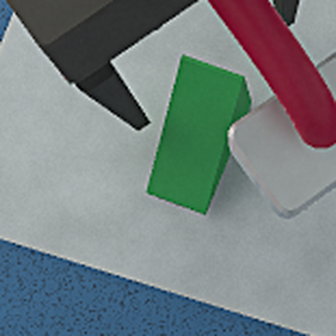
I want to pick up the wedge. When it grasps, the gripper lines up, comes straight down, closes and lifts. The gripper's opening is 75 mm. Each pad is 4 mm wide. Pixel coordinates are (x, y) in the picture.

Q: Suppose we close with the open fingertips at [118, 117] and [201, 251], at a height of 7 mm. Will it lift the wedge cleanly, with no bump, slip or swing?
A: No
